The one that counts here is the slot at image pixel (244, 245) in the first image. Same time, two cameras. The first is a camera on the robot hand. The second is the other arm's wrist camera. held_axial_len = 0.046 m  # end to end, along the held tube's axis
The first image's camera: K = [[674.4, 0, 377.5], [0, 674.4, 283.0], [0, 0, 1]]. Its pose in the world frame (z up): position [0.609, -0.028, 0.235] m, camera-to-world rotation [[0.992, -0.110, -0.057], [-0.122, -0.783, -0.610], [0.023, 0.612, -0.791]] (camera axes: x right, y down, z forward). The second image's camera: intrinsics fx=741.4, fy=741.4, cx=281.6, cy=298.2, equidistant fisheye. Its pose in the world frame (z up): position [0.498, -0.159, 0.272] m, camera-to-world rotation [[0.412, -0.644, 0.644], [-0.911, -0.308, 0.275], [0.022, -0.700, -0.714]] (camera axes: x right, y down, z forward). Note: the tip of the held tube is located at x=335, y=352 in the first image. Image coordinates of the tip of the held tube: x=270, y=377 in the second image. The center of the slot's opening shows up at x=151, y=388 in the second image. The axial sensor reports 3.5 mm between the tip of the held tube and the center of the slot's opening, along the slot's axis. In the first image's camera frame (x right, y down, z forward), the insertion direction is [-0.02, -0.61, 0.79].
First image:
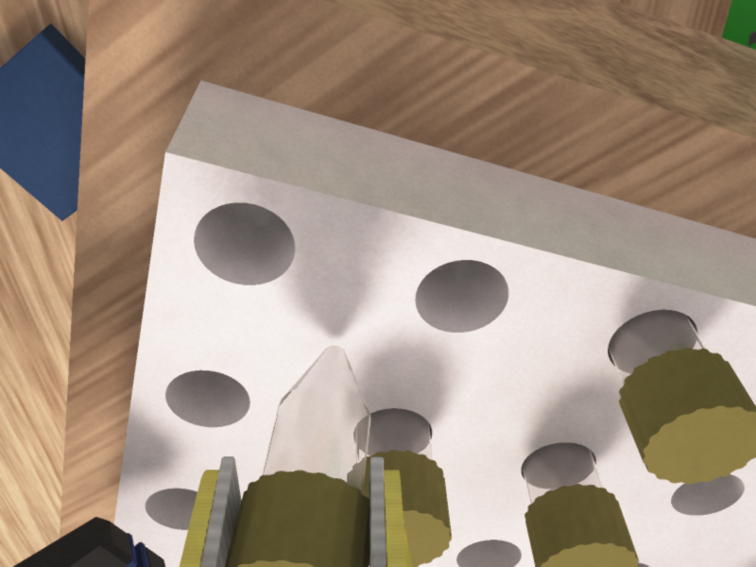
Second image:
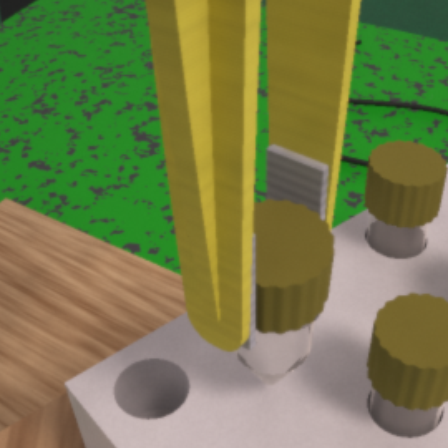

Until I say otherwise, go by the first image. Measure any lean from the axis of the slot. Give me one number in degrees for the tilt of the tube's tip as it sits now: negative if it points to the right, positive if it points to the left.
-5°

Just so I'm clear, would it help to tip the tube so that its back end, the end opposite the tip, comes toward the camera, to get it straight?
Yes

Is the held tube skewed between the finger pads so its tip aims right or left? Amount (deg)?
Right, 6 degrees

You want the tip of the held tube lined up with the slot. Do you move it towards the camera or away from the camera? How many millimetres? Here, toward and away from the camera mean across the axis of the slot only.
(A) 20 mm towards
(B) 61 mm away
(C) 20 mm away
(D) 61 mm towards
A

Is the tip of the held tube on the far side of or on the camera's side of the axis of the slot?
Far side
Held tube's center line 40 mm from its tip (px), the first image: x=300, y=553
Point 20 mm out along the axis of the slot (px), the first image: x=227, y=320
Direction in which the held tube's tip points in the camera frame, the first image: [0.08, -0.67, 0.74]
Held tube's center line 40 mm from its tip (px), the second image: x=275, y=263
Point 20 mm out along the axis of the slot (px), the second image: x=141, y=329
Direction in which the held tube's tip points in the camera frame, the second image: [-0.03, 0.60, 0.80]
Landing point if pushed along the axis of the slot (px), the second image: x=270, y=386
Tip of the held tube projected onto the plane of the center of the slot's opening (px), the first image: x=335, y=340
